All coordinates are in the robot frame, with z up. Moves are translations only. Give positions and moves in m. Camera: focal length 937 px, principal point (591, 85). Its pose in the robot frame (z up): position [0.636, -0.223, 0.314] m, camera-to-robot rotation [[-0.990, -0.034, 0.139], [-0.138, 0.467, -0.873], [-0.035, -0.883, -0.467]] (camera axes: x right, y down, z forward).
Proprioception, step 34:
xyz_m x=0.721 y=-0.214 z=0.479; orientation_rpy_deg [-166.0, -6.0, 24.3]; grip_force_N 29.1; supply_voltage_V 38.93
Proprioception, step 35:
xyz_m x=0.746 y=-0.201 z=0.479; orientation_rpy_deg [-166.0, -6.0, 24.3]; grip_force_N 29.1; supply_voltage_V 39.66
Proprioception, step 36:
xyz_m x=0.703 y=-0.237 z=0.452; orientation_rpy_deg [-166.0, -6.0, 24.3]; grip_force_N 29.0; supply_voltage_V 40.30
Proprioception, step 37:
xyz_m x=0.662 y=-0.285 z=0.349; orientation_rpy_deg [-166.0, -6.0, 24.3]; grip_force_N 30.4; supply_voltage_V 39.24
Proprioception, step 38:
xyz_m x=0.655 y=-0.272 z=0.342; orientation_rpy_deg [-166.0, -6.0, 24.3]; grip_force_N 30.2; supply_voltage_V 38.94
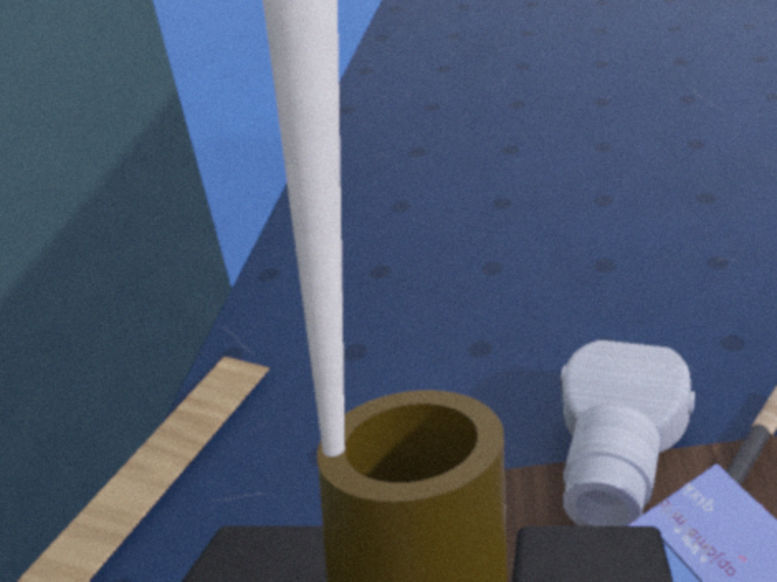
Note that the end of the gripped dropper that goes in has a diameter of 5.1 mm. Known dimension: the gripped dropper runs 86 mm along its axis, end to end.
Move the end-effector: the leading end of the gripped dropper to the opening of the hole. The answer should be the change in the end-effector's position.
x=-0.003 y=-0.003 z=-0.003
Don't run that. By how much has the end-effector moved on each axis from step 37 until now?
x=-0.007 y=0.013 z=-0.007
